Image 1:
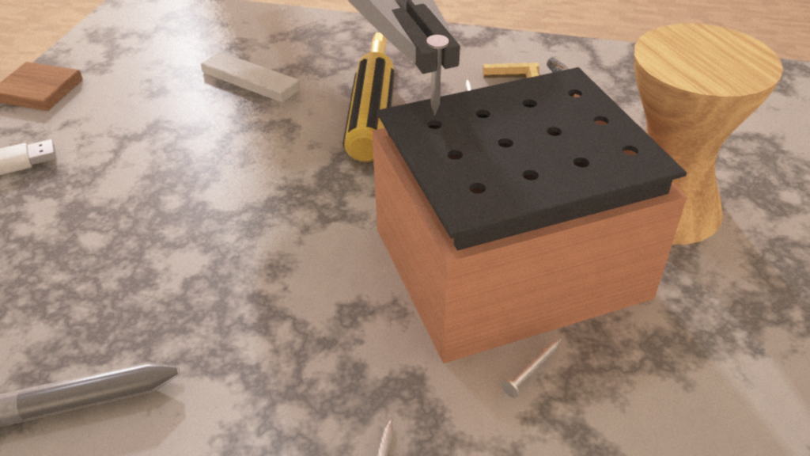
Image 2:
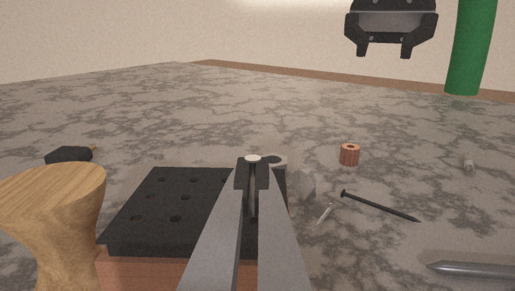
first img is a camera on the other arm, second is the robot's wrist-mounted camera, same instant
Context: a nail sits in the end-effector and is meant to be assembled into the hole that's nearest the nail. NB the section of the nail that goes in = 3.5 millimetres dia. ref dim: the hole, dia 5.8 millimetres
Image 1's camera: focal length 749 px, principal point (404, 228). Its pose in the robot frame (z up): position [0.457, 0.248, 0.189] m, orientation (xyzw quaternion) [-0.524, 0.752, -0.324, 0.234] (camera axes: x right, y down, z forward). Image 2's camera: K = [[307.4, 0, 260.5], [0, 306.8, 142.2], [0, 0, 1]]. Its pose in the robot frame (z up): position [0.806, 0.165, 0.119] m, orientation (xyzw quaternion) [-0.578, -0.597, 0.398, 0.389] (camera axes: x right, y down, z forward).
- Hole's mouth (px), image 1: (434, 124)
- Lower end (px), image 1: (434, 114)
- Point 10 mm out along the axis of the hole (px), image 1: (434, 102)
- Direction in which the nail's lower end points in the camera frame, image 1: [0.00, 0.71, 0.70]
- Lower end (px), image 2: (253, 216)
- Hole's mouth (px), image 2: (254, 220)
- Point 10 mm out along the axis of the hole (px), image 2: (254, 203)
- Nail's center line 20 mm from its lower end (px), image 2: (253, 180)
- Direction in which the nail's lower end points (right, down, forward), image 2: [0.00, 0.94, 0.35]
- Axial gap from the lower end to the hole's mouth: 4 mm
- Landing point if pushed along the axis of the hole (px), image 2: (253, 222)
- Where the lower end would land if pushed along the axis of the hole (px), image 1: (434, 122)
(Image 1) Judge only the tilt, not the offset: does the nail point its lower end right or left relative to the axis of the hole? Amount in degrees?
1° left
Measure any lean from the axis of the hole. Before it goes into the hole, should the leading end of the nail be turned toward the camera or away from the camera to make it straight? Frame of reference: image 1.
toward
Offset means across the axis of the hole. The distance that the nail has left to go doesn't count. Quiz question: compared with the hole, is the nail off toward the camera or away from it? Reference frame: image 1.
Away from it
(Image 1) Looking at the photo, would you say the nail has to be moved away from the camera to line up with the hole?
No
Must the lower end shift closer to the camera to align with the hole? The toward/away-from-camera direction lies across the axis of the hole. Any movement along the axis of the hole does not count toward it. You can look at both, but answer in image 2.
No
